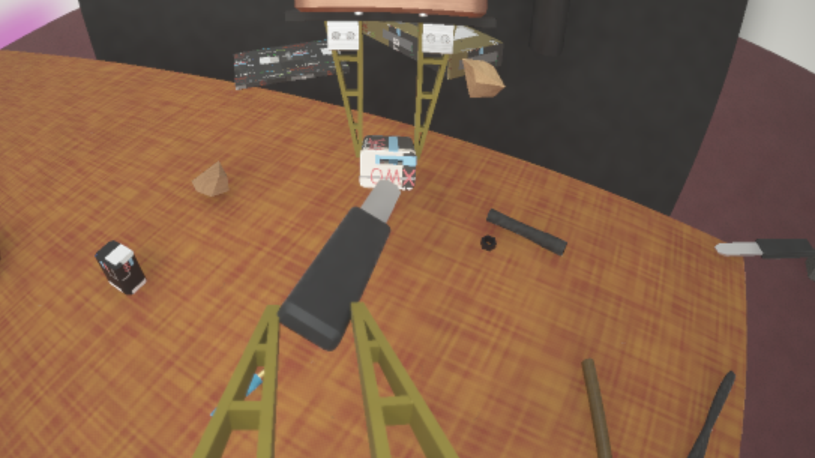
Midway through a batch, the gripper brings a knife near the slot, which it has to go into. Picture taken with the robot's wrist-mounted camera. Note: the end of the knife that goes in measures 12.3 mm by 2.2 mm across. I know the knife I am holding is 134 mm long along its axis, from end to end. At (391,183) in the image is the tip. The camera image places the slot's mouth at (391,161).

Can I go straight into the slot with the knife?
Not yet. Swing the knife's back end 10° right, pivoting on its tip. Turn it 27° counterclockwise, as seen from its back end. Move the knife 4 mm closer to the camera. Then slide it straight in.
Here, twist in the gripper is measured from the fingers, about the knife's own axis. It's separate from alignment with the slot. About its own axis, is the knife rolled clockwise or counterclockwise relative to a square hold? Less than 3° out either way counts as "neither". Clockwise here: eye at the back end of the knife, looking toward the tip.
clockwise
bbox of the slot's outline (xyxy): [379, 158, 403, 165]
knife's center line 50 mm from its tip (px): (371,217)
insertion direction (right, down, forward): [0.15, -0.46, 0.87]
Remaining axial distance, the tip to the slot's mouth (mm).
Hard to tell at this size: about 5 to 33 mm. A closer look would help.
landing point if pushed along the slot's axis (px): (391,168)
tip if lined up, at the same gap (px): (392,176)
